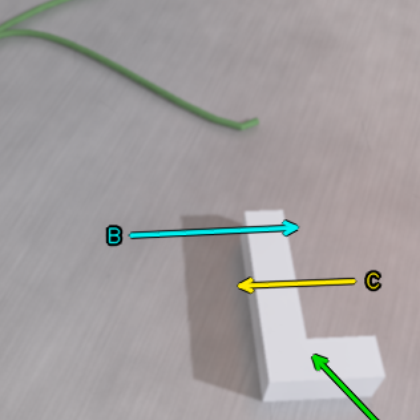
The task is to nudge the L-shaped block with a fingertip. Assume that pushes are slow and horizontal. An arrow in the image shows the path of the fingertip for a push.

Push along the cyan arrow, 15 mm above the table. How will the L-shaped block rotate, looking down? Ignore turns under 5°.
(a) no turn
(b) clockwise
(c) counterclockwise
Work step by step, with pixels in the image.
The push goes from (131, 235) to (295, 227).
In the image, it goes mostly right.
The center of mass is at (289, 317). Projected to the push's height, it's at (291, 311).
The push's line passes above the center of mass.
Pushing right, above the center of mass, turns it clockwise.
Answer: b
